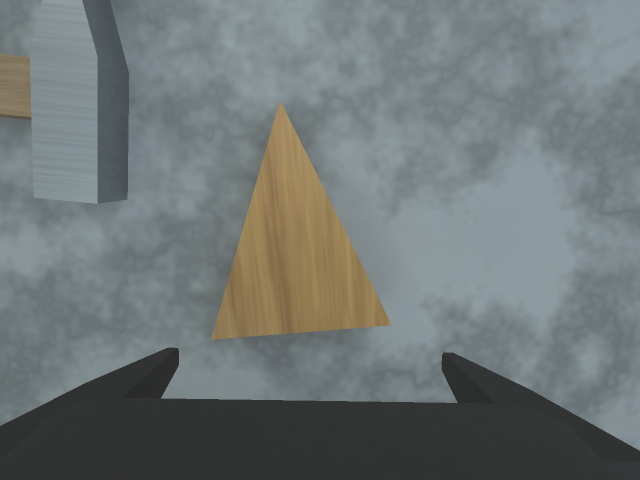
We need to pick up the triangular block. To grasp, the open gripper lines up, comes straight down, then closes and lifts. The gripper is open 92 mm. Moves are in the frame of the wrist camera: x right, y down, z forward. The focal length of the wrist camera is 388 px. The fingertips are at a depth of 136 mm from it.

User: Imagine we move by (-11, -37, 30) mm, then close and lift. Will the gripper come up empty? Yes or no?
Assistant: No
